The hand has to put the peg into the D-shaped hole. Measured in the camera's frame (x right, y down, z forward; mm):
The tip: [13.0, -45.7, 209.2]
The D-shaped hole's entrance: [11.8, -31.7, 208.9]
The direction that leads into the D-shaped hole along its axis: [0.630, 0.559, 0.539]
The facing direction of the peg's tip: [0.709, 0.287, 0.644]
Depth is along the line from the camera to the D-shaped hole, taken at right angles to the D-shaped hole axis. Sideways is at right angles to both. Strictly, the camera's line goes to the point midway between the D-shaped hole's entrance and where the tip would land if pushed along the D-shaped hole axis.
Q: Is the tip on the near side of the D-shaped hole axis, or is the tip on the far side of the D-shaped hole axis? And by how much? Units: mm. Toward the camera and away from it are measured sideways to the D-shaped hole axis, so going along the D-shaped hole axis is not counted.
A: 6.9 mm to the far side

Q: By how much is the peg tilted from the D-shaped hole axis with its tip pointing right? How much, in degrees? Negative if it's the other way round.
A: 13

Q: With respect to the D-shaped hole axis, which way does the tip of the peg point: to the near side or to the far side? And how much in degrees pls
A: 12 degrees to the far side

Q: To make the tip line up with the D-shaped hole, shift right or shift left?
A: Left
